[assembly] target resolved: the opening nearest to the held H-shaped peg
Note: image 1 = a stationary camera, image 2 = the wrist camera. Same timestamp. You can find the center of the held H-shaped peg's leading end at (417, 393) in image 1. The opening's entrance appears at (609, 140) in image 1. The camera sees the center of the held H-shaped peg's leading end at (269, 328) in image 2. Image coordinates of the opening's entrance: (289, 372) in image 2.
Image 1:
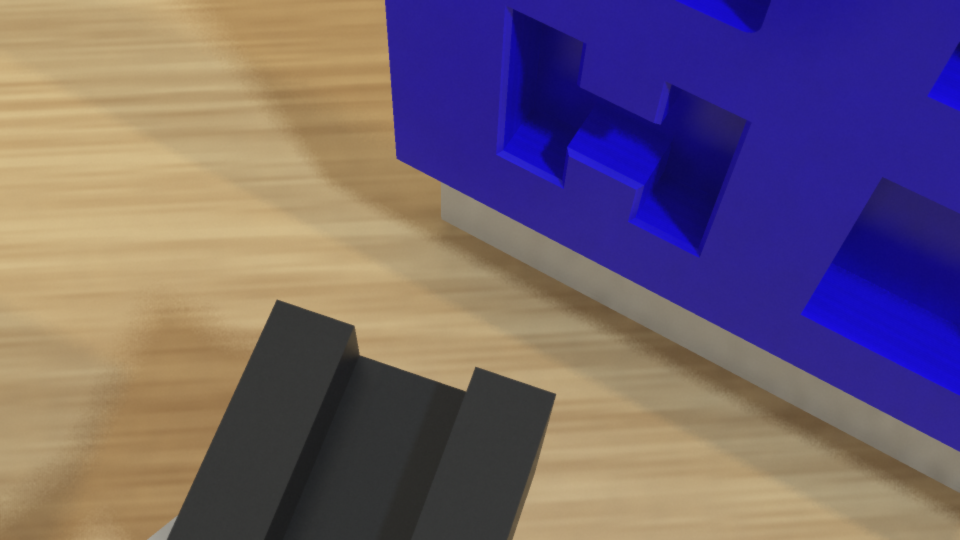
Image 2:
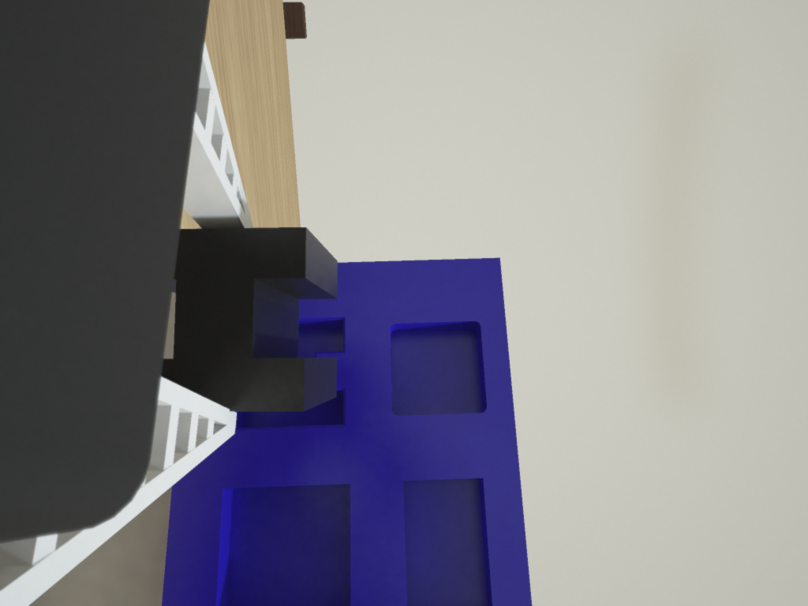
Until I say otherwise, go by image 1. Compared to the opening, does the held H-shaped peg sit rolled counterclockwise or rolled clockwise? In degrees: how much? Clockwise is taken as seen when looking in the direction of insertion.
1.8 degrees clockwise

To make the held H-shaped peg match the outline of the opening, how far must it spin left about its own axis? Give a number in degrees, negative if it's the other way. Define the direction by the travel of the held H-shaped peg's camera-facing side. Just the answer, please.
1.8

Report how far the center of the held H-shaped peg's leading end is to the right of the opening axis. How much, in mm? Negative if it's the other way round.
-3.3

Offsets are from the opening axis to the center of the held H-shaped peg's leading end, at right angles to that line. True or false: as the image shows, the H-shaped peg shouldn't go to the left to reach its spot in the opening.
True

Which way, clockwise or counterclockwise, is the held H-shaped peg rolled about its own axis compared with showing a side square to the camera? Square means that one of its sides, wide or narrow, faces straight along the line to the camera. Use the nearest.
Counterclockwise

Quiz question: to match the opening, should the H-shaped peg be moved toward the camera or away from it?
Away from it

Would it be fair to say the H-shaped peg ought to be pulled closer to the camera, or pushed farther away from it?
pushed
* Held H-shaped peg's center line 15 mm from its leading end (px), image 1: (381, 485)
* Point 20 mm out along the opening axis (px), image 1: (553, 224)
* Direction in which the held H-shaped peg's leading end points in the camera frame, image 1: [0.33, -0.86, 0.40]
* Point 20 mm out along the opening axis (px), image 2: (279, 362)
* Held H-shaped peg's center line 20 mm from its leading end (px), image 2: (248, 324)
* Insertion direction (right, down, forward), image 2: [-0.01, 0.31, 0.95]
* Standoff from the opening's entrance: 59.4 mm
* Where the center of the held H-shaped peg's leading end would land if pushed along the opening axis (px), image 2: (302, 366)
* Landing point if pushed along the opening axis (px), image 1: (600, 118)

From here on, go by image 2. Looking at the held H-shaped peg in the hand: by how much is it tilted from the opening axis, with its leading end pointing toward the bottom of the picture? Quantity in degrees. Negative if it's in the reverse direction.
-11.6

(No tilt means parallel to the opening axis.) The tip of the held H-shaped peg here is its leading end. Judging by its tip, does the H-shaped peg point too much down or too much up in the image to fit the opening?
up

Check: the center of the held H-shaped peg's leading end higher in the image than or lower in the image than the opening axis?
Higher

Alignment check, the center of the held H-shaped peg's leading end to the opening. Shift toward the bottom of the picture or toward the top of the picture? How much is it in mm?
2.4 mm down
